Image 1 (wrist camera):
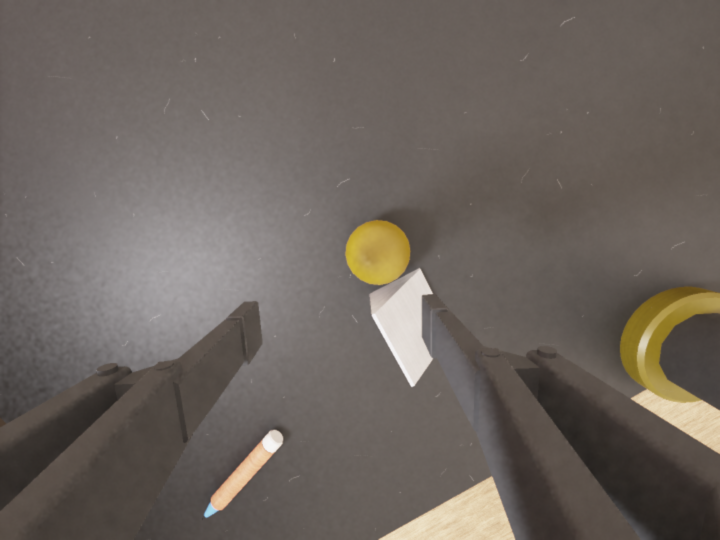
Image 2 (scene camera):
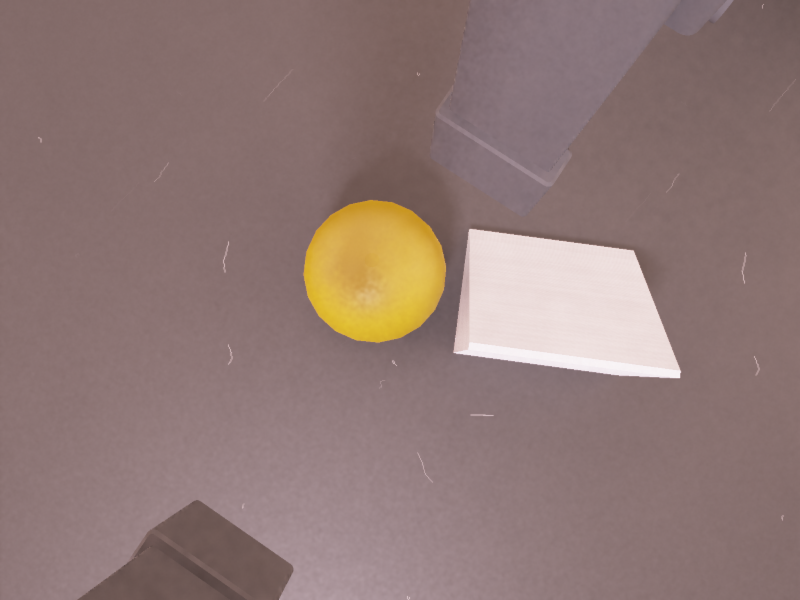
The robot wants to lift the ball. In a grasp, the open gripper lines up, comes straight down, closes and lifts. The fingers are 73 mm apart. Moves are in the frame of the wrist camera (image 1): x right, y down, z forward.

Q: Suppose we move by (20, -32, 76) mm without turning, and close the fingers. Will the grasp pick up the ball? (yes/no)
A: yes
